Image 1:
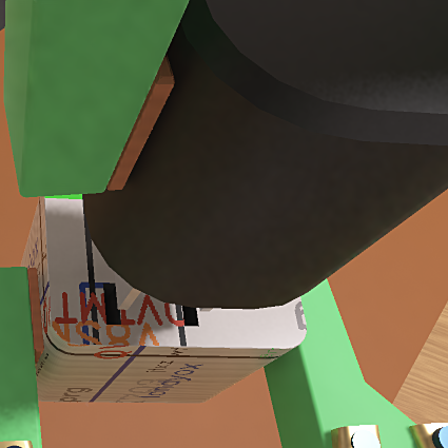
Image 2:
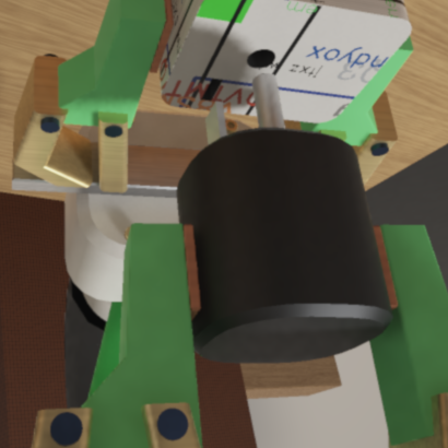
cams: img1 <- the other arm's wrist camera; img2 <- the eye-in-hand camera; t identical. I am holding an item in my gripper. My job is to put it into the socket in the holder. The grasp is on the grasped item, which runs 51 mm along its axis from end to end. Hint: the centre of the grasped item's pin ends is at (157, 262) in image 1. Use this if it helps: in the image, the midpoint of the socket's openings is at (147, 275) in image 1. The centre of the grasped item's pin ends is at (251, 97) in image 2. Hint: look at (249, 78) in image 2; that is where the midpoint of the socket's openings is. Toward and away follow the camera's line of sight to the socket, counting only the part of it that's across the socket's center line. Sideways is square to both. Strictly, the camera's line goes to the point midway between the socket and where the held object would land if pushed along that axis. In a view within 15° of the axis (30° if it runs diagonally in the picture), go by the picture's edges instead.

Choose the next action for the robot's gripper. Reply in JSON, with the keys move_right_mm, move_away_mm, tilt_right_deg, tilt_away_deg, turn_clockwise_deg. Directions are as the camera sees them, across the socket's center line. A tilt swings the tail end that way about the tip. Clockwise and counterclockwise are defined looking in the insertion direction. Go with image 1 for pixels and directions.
{"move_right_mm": 0.0, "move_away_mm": 0.1, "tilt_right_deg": 0, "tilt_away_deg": 0, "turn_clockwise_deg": 0}

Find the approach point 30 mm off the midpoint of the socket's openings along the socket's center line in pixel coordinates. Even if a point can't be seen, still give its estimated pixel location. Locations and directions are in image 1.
(227, 164)

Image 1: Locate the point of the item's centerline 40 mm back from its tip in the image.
(295, 71)

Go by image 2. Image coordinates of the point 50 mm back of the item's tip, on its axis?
(288, 337)

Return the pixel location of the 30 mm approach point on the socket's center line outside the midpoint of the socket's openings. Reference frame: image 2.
(269, 208)

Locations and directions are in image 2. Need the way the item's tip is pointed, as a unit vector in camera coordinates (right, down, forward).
[-0.06, -0.92, 0.40]

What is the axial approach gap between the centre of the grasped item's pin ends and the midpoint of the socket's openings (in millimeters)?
4.9 mm

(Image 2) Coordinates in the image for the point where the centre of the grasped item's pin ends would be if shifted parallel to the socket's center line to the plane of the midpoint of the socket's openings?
(248, 78)

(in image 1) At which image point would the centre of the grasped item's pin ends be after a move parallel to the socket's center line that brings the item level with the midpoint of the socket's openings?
(147, 276)
